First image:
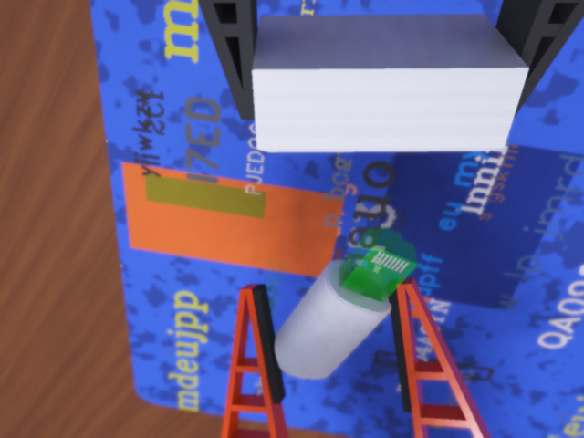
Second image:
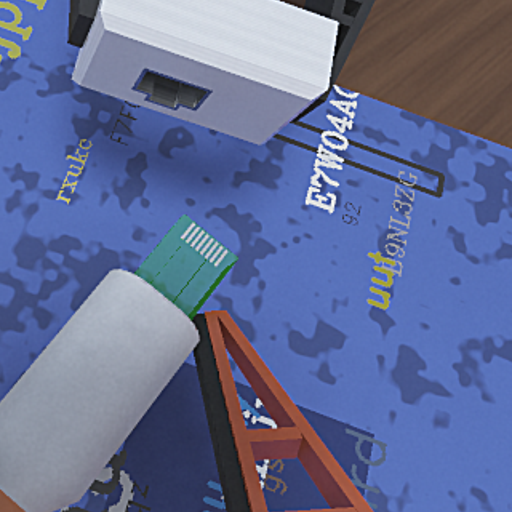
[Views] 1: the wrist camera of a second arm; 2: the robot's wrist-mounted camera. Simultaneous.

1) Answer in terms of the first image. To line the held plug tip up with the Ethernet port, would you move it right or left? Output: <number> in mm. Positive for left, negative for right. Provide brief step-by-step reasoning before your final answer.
Tip at [394, 245], Ethernet port at [354, 119]
Gap along the axis ≈ 29.0 mm
Pushed straight in, it lands at [413, 133]
Its miss has a component of 61.1 px right
Scale that way ≈ 5.34 px/mm
Offset = 61.1 / 5.34 = 11.4 mm
Answer: 11.4
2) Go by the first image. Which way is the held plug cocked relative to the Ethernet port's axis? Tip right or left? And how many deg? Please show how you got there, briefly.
Tip at [394, 245]
50 mm back along its center line: [299, 358]
If it were straight, that would be at [372, 370]
The difference has a component of 73.8 px left
At about 3.52 px/mm, that's 73.8 / 3.52 = 21.0 mm
Its rear end leans asin(21.0 / 50) = 25° that way, so its tip points right
Answer: Right, 25°
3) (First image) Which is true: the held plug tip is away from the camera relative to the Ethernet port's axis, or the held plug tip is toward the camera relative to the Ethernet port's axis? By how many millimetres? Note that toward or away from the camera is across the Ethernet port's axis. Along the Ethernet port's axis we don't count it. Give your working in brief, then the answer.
The first image: tip at [394, 245], Ethernet port at [354, 119]
The second image: tip at [205, 240], Ethernet port at [171, 90]
Let g be the gap along the axis, d the offset away from the first image's camera, and s the offset to the right in the first image
s ≈ 11.4 mm
In the first image it looks 27.0 mm out along the axis: 0.87 g - 0.49 d + 0.03 s = 27.0
In the second image it looks 23.3 mm out along the axis: 0.85 g + 0.53 d + 0.01 s = 23.3
Solving: g = 29.0 mm, d = -2.8 mm
Answer: Toward, 2.8 mm
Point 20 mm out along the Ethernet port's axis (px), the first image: [347, 199]
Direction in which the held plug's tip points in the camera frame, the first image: [0.42, -0.67, -0.61]
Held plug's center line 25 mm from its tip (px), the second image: [116, 352]
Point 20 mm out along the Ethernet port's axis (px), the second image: [148, 185]
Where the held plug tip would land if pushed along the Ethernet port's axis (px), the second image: [234, 95]
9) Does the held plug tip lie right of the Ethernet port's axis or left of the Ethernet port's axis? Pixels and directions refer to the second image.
Right
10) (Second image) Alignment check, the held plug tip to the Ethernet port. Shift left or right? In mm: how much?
Left, 11.6 mm
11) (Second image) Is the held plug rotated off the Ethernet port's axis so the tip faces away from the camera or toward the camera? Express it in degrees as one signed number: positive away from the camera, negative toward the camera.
6
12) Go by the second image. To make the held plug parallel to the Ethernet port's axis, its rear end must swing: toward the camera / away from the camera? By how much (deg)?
Away, 6°
